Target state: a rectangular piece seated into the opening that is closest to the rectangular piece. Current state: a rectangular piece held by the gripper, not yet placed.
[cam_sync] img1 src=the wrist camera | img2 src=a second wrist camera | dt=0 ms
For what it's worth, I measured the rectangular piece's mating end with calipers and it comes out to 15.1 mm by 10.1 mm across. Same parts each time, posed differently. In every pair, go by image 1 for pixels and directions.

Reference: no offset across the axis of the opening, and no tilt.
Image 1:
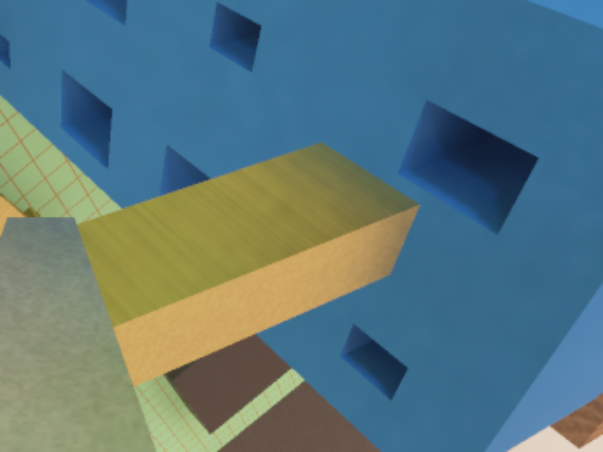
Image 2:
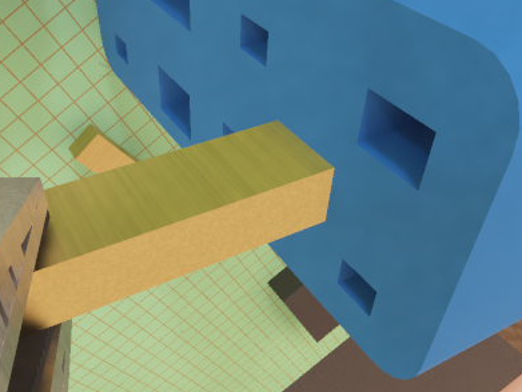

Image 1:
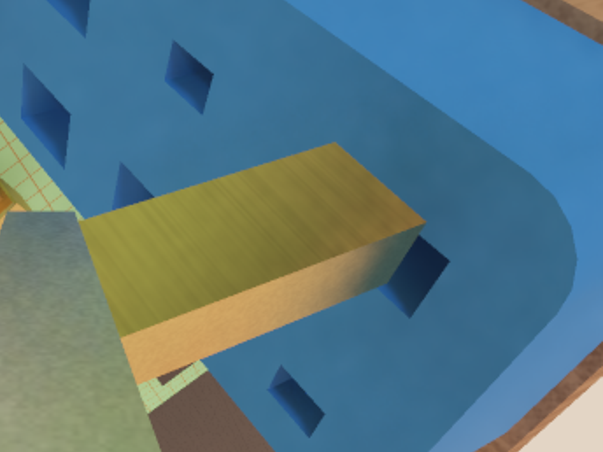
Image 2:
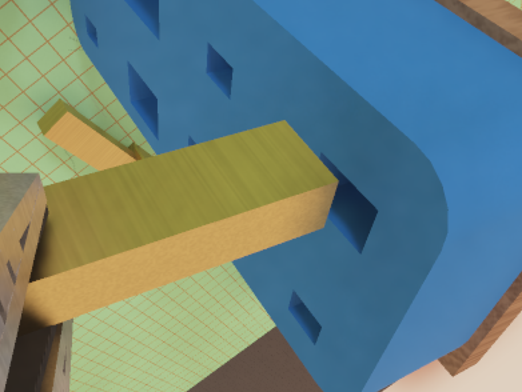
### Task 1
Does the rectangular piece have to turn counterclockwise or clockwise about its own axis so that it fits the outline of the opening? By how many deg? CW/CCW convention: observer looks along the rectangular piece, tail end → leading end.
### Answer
counterclockwise, 1 deg
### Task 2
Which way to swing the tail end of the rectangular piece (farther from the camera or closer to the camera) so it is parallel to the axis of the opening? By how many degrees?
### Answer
closer, 1 deg
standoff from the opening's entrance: 11 mm

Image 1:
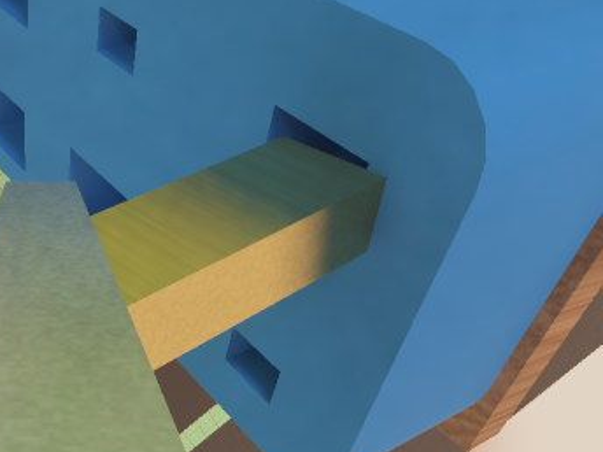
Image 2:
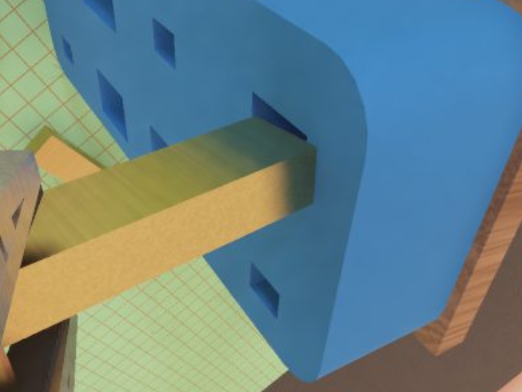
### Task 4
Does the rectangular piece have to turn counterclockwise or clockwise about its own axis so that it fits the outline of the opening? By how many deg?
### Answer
clockwise, 7 deg
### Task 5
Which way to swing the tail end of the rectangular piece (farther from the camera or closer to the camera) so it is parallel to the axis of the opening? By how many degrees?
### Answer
farther, 6 deg
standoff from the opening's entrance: 1 mm

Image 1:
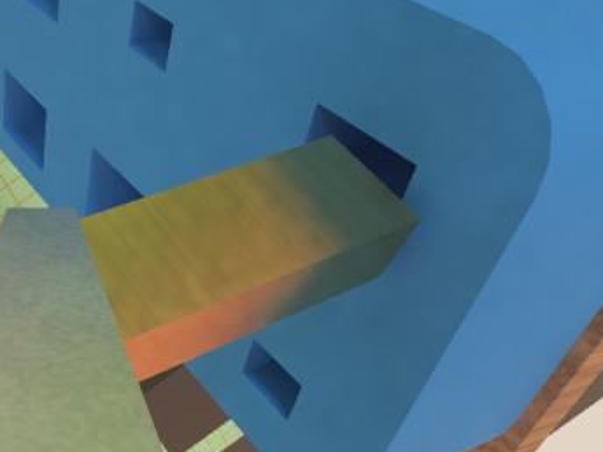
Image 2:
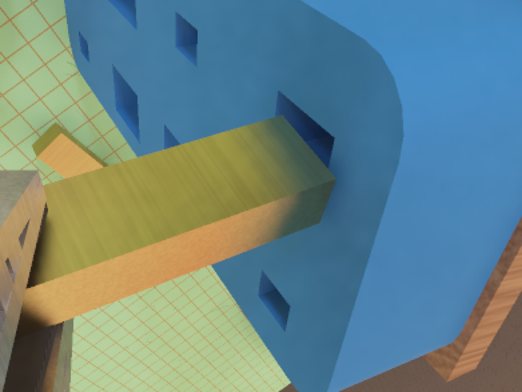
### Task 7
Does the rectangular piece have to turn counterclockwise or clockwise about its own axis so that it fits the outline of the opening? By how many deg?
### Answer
counterclockwise, 11 deg
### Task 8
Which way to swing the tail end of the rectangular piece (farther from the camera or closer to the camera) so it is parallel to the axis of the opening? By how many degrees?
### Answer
0 deg
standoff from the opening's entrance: 2 mm

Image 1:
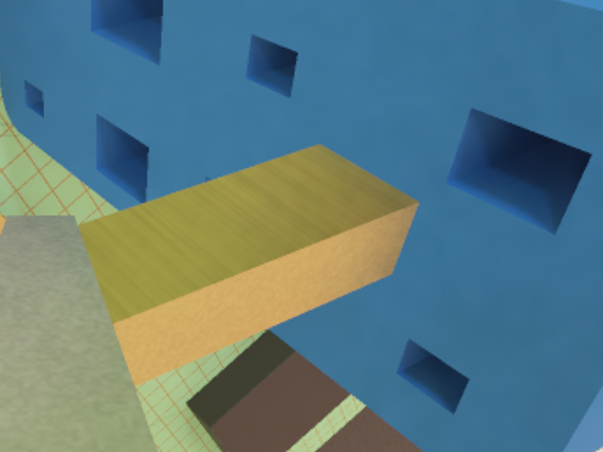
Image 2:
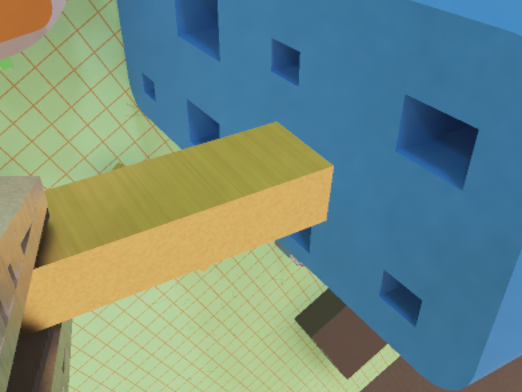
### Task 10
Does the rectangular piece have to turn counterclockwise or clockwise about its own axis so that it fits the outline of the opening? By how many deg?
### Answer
counterclockwise, 3 deg
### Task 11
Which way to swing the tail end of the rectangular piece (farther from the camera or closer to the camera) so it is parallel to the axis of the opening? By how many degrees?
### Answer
0 deg
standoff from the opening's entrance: 26 mm
